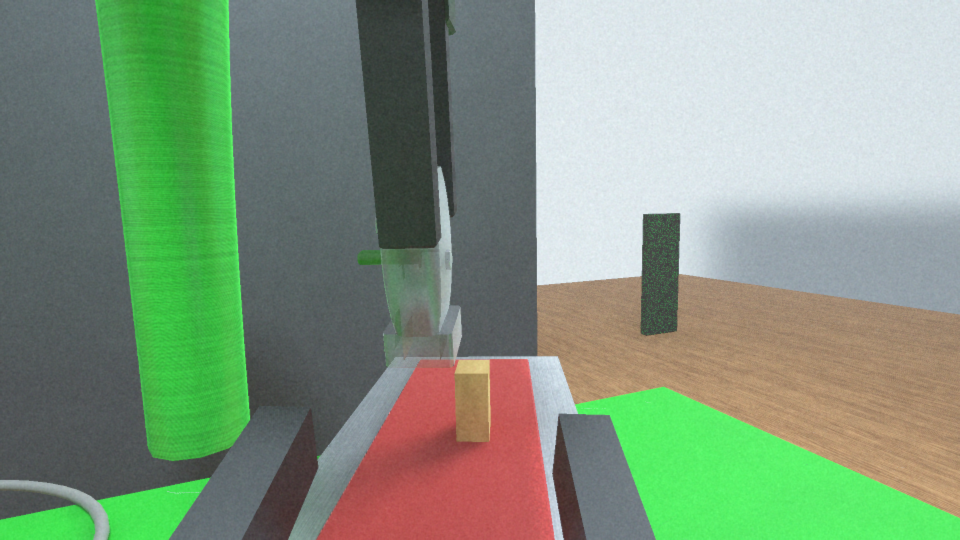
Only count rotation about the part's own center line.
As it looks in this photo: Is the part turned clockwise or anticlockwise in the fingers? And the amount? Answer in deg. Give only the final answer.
1 deg clockwise
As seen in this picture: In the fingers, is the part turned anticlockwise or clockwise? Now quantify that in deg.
1 deg clockwise
